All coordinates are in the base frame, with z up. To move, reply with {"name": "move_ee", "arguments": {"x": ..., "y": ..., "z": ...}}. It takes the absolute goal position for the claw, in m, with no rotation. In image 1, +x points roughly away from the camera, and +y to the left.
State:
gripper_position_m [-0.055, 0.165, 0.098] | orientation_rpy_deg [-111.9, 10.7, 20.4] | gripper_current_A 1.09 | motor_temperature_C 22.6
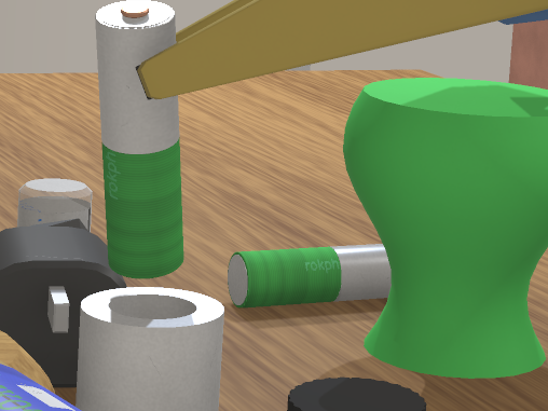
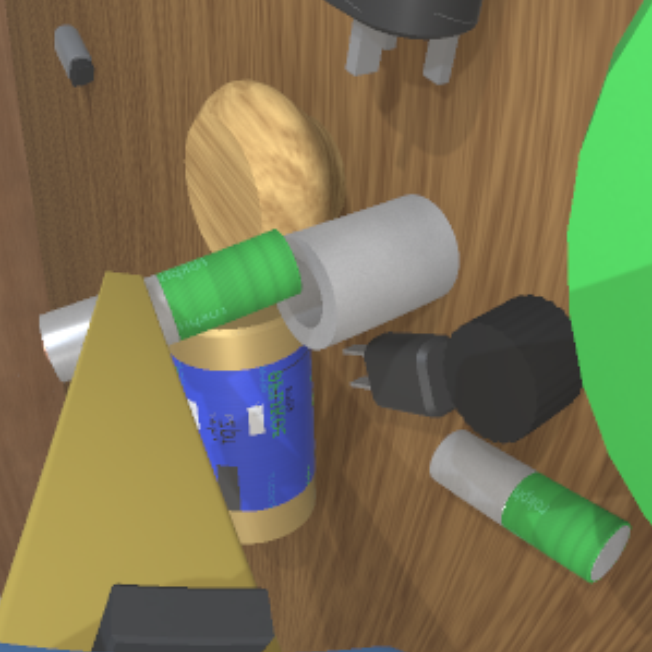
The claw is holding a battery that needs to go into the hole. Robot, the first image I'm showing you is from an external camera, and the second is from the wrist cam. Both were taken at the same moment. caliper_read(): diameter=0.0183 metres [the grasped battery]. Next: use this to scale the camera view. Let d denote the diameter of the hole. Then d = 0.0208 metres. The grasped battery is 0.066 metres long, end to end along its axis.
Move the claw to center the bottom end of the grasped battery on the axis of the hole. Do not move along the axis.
{"name": "move_ee", "arguments": {"x": -0.069, "y": 0.161, "z": 0.098}}
